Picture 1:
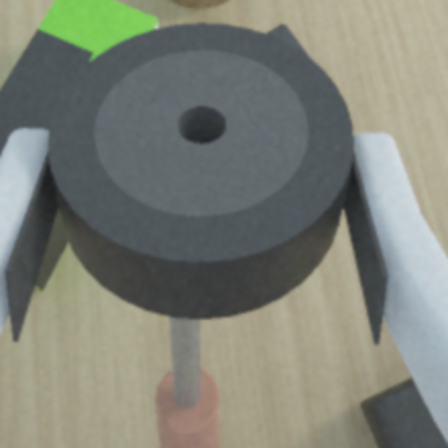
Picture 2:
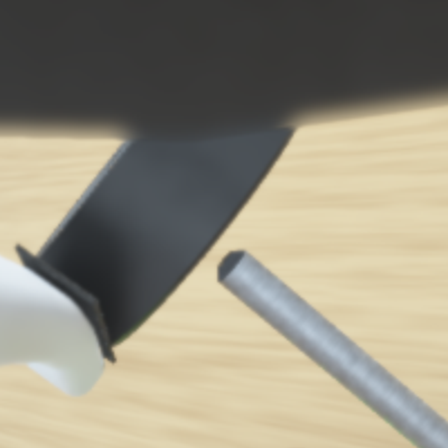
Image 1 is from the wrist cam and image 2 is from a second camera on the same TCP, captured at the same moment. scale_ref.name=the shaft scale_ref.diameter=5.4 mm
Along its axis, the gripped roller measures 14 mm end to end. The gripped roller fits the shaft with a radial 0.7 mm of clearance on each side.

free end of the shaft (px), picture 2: (224, 259)
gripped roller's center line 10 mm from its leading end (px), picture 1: (202, 145)
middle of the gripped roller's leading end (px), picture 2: (205, 226)
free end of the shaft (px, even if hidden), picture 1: (181, 229)
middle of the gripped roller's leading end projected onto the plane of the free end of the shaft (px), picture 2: (227, 244)
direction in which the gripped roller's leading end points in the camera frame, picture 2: [0.77, 0.60, 0.22]

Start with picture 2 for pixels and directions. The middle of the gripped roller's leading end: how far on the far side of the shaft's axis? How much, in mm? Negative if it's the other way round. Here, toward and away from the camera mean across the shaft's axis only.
5.1

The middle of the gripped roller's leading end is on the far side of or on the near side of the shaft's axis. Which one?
far side
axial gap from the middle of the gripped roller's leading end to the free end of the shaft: 3.8 mm

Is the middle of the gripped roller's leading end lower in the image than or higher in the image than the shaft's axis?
higher

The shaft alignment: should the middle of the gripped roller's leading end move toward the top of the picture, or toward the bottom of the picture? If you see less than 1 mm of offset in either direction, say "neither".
down
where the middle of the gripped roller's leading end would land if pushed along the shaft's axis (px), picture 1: (202, 202)

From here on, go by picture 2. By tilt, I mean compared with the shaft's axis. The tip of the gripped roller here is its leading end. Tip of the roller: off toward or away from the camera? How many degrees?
Toward, 2°

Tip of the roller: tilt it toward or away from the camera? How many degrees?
Away, 2°
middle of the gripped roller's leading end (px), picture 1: (202, 188)
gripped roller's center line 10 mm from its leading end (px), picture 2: (144, 176)

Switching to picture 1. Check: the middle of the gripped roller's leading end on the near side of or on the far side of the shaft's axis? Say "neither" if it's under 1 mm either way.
far side

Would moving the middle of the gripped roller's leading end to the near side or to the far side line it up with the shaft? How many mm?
near side, 4.4 mm
